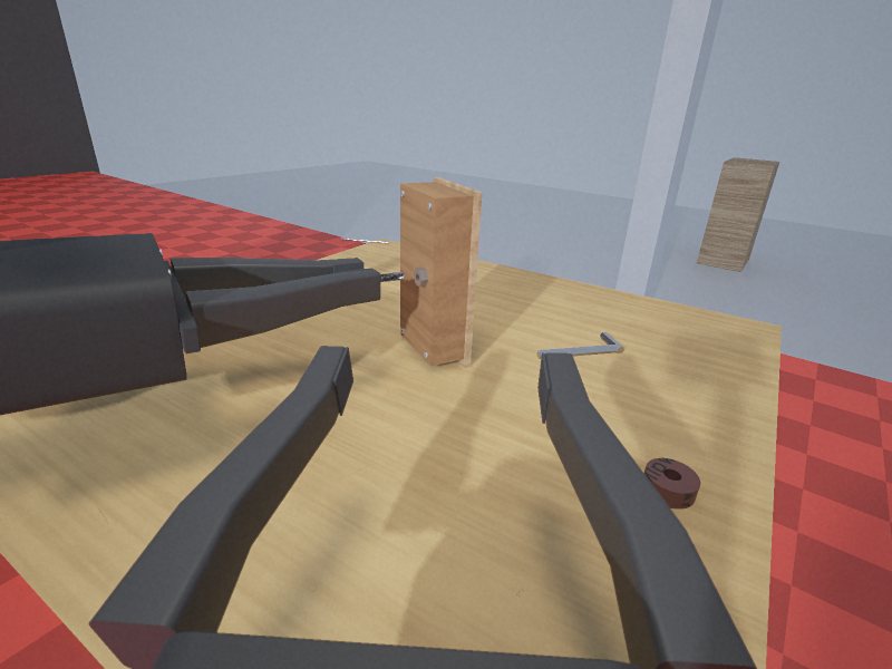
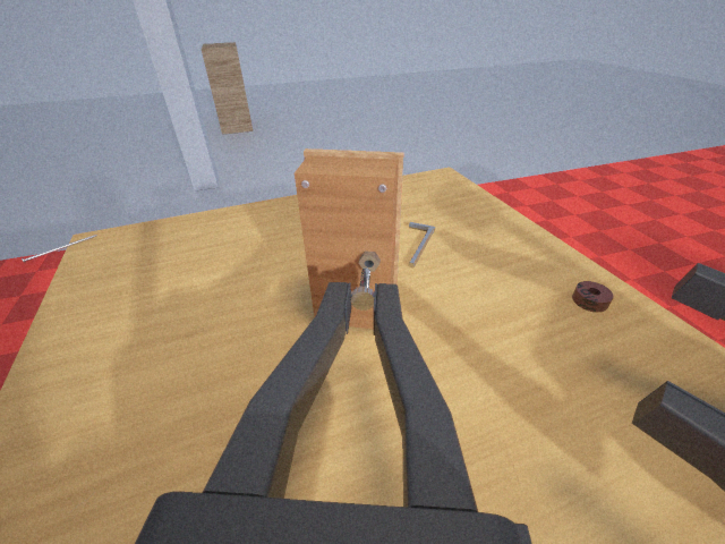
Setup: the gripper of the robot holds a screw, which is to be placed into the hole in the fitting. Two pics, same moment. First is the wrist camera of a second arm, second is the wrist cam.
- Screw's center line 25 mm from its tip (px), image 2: (362, 300)
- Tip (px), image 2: (366, 271)
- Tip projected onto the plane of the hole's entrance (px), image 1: (417, 273)
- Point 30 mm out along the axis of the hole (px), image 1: (370, 283)
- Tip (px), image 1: (402, 275)
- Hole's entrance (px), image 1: (417, 277)
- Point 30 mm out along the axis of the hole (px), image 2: (359, 299)
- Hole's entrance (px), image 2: (368, 263)
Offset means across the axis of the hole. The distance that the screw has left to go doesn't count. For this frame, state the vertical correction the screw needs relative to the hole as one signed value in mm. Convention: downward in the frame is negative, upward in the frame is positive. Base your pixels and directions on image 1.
-2.1 mm
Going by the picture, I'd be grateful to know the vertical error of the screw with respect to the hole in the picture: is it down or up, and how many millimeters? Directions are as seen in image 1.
Up, 2.1 mm
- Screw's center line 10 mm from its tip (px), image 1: (387, 277)
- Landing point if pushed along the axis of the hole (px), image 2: (368, 260)
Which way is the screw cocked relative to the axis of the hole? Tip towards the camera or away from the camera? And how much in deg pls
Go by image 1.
Away, 6°
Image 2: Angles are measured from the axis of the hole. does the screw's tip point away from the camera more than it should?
yes
